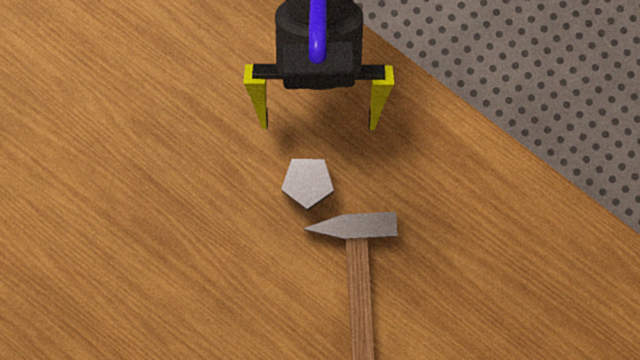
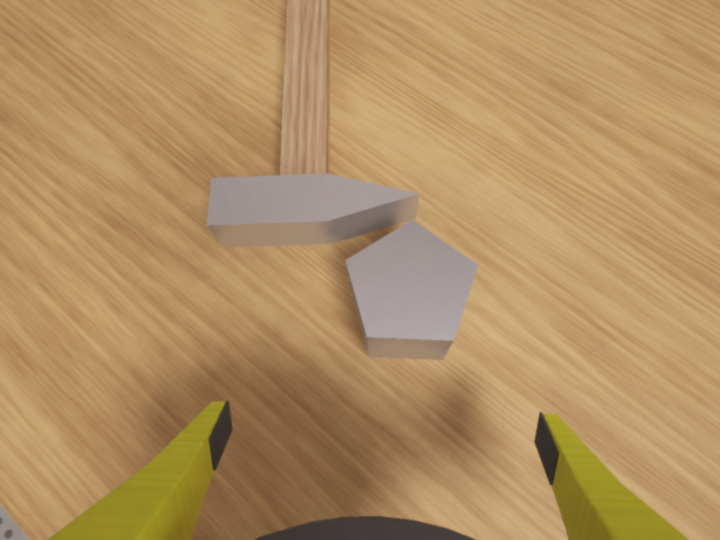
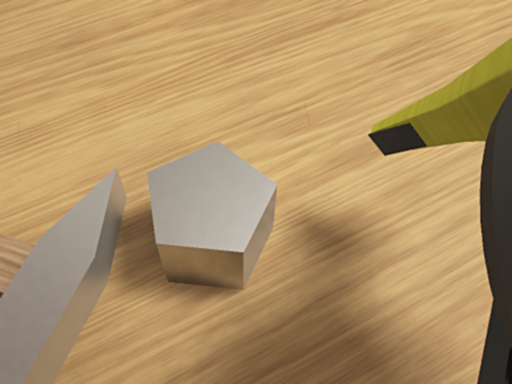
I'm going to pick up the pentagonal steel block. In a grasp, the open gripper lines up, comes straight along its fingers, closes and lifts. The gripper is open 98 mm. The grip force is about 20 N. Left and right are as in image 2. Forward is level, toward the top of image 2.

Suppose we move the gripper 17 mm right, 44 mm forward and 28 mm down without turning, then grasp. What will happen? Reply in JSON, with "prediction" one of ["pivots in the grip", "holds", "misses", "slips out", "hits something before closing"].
{"prediction": "holds"}

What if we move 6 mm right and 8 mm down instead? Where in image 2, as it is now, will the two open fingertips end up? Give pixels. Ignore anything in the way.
(254, 417) and (548, 428)

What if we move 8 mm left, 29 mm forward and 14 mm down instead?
(228, 339) and (493, 347)

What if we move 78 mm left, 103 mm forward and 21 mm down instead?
(90, 179) and (309, 182)
